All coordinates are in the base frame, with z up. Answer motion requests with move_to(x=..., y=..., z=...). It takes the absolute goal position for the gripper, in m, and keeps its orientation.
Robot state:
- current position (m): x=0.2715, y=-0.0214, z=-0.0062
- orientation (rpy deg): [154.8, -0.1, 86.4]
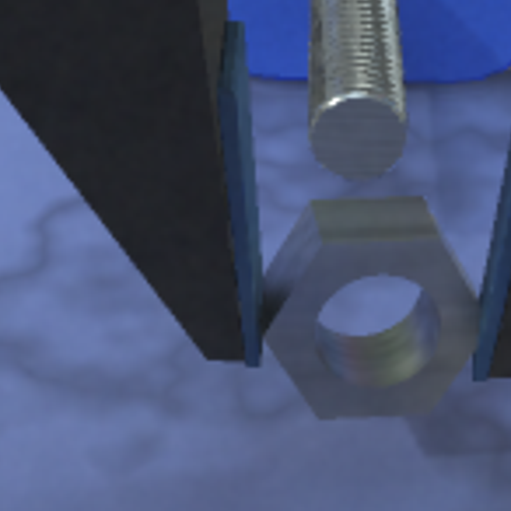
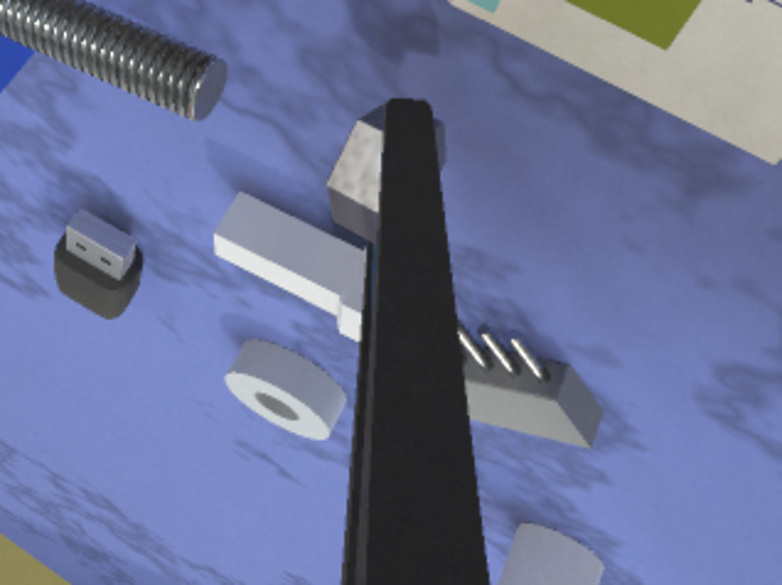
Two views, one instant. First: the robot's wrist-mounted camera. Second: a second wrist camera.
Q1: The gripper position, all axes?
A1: x=0.2715, y=-0.0214, z=-0.0062

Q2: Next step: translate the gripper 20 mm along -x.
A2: move_to(x=0.2515, y=-0.0214, z=-0.0062)
